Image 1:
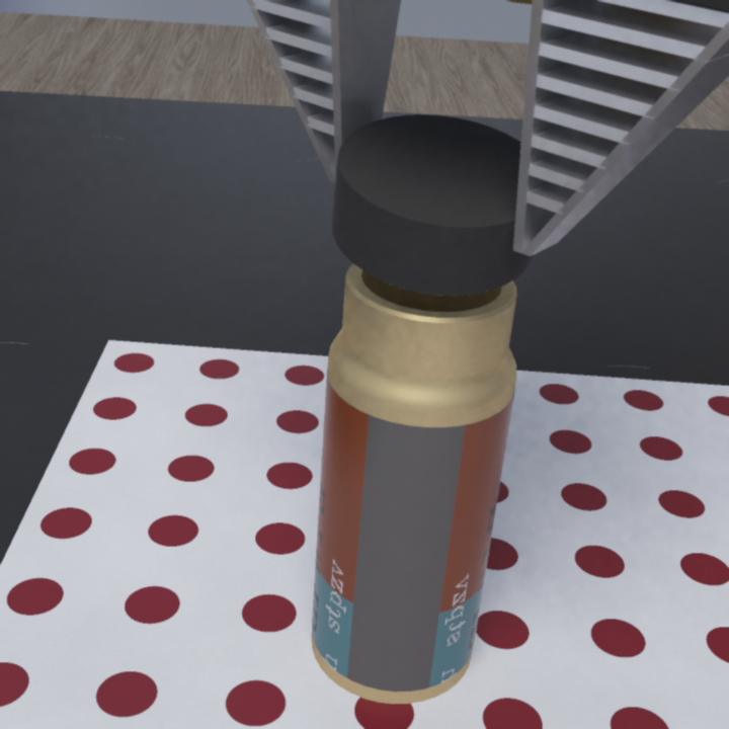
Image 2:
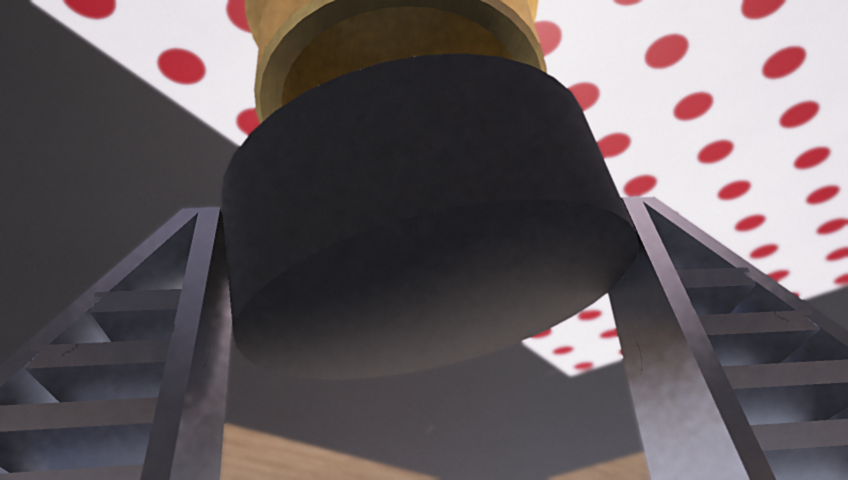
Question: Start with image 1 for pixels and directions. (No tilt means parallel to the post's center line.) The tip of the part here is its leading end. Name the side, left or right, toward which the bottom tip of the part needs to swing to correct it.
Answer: right

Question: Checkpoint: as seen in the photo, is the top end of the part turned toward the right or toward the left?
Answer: right

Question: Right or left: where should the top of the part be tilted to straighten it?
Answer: left

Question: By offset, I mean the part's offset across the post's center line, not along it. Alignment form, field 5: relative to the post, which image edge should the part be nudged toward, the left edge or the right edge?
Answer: Right edge

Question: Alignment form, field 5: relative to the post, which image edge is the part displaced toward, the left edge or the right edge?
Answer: Left edge

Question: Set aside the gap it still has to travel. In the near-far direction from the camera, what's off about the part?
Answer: It's too near the camera.

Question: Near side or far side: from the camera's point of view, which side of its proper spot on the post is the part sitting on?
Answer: Near side

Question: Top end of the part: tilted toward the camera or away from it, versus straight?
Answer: Toward

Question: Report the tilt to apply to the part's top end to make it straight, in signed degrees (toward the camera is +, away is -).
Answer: -11°

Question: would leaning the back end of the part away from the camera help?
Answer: yes
